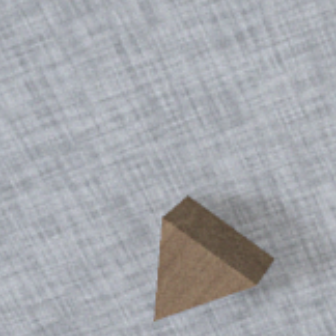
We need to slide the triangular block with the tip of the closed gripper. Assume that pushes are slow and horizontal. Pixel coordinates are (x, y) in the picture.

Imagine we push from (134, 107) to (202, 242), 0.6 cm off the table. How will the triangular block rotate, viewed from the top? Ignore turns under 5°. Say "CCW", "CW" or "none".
none
